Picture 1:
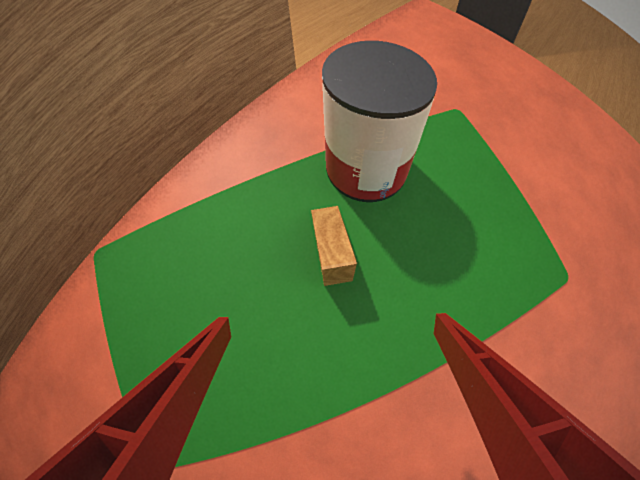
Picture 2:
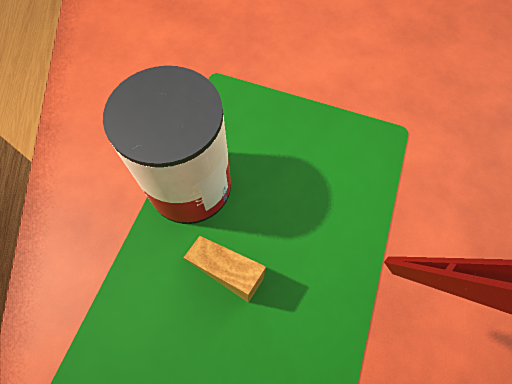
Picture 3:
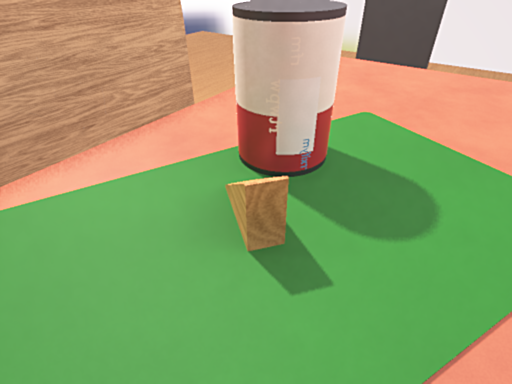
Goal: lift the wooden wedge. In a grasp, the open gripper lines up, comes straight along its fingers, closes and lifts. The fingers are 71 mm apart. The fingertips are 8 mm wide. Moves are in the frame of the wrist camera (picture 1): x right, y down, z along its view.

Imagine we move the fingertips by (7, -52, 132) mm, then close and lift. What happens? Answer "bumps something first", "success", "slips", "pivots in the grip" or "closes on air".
closes on air

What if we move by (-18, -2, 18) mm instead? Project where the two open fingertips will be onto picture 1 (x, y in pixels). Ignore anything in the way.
(199, 309) and (375, 310)

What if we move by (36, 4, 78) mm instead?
(327, 299) and (446, 295)
